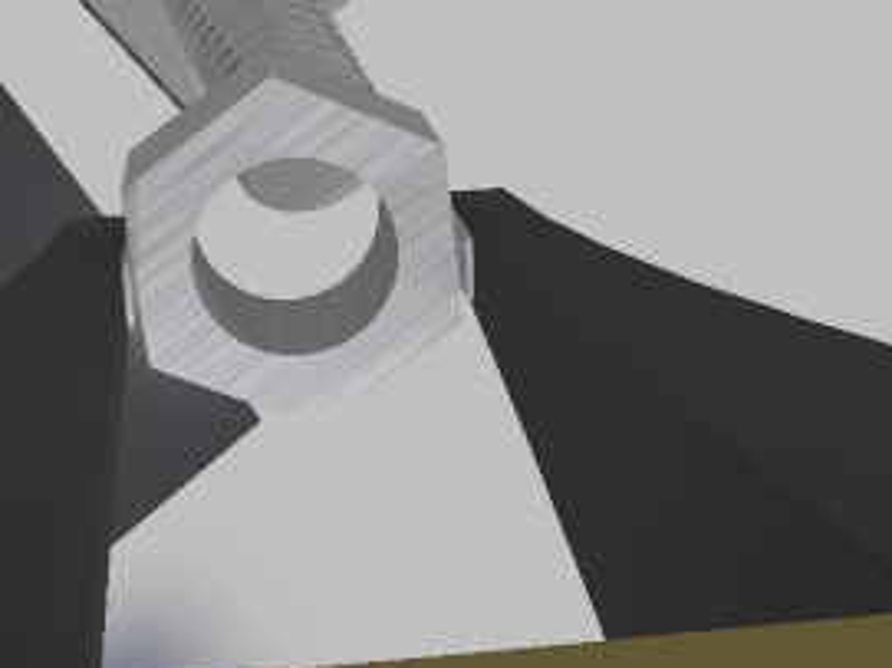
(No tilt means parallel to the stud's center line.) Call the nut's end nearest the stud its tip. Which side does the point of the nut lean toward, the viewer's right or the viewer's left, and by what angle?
The viewer's right, 3°
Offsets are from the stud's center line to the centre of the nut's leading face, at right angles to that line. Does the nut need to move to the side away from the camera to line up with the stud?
Yes
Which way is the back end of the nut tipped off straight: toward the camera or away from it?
The back end is tipped toward the camera.
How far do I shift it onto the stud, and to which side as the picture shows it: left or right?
5.9 mm to the right
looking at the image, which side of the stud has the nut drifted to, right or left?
left
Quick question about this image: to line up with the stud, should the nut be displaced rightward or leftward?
It should be displaced rightward.
